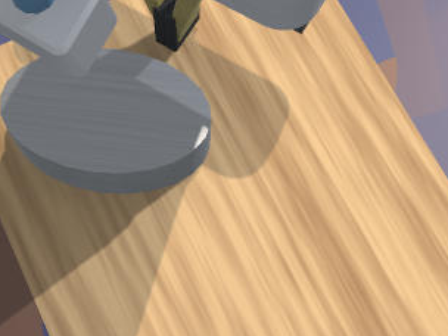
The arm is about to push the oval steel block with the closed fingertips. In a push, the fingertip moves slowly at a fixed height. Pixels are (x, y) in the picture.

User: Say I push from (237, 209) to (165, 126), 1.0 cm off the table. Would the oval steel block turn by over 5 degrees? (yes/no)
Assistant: yes
